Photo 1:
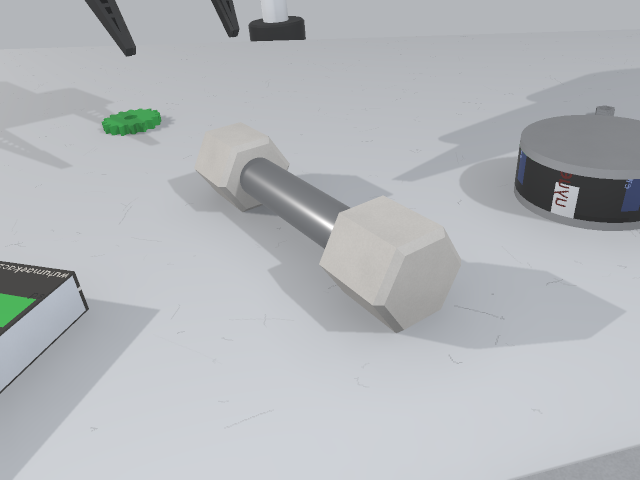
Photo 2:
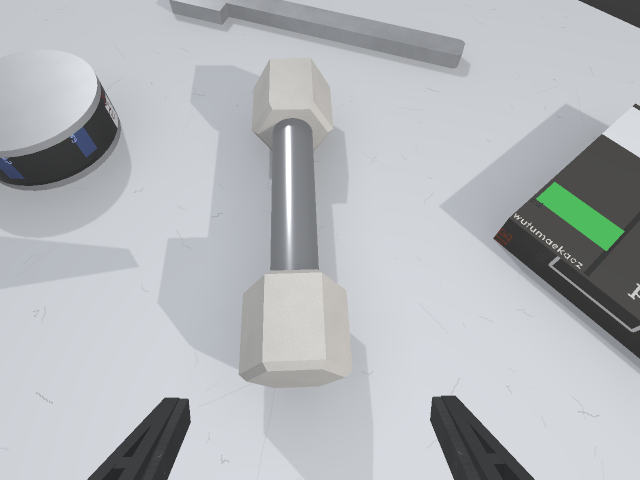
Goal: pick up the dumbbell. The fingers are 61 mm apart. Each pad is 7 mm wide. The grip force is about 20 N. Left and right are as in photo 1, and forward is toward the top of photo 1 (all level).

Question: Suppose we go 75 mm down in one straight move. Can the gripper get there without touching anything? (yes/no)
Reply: yes
